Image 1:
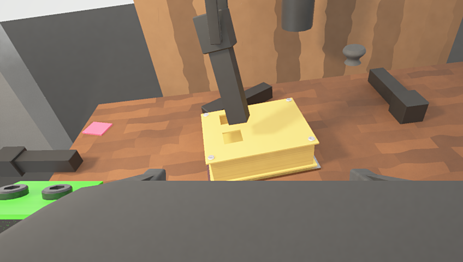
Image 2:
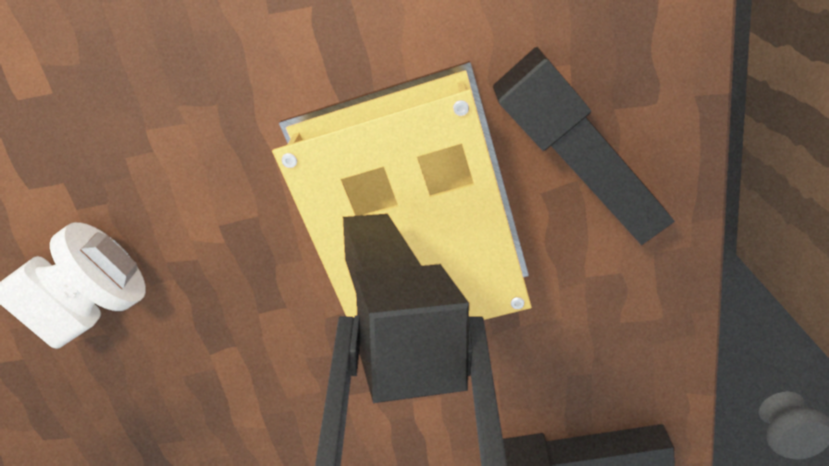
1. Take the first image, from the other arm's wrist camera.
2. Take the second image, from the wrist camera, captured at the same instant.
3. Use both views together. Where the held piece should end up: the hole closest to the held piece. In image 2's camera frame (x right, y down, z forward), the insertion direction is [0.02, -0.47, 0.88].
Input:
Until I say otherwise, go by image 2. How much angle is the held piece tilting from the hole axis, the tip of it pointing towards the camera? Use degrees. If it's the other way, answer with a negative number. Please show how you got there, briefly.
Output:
Tip at [366, 236]
50 mm back along its center line: [388, 283]
If it were straight, that would be at [353, 309]
The difference has a component of 27.6 px closer to the camera
At about 2.58 px/mm, that's 27.6 / 2.58 = 10.7 mm
Its back end leans asin(10.7 / 50) = 12° that way, so its tip points farther from the camera
So: -12

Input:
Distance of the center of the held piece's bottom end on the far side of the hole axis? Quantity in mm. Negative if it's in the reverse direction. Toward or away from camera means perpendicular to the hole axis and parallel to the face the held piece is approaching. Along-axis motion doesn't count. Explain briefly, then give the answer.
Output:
Image 2: tip at [366, 236], hole at [369, 193]
Image 1: tip at [239, 120], hole at [232, 136]
Let g be the gap along the axis, d the offset away from image 2's camera, and s the offset to the right in image 2
s ≈ 1.5 mm
In image 2 it looks 17.0 mm out along the axis: 0.42 g + 0.91 d - 0.01 s = 17.0
In image 1 it looks 14.1 mm out along the axis: 0.78 g - 0.27 d + 0.56 s = 14.1
Solving: g = 20.2 mm, d = 9.4 mm
So: 9.4

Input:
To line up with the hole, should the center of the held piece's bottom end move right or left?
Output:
left

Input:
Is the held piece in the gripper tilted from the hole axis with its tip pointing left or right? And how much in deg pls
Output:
left, 11°

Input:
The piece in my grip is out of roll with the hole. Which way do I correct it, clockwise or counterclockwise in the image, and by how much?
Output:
Counterclockwise, by 18°.

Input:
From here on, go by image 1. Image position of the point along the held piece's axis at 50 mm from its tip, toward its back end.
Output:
[226, 69]

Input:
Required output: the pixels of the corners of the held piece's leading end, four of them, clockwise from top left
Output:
[233, 118], [249, 115], [246, 122], [229, 125]

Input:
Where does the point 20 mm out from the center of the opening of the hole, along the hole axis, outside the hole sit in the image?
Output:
[230, 120]

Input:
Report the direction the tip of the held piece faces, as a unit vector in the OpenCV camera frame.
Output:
[0.25, 0.89, 0.38]

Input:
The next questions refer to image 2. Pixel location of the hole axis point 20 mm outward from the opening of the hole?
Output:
[365, 214]

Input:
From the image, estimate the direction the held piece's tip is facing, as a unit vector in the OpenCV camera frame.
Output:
[-0.21, -0.30, 0.93]

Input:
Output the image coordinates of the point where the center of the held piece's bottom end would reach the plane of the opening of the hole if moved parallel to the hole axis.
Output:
[369, 213]

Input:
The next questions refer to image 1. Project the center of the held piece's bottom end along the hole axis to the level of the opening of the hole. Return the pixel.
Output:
[241, 137]

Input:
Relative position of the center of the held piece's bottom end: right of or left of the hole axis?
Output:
right

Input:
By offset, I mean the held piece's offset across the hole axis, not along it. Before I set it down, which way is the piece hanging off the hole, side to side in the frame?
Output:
Right

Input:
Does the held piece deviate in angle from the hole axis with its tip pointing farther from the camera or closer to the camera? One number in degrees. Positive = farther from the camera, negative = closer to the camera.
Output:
-15

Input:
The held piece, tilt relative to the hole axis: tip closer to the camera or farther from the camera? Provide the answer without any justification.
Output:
closer

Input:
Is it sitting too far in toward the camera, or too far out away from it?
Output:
Too far in toward the camera

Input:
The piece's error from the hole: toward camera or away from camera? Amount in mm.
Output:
Toward camera, 2.6 mm.
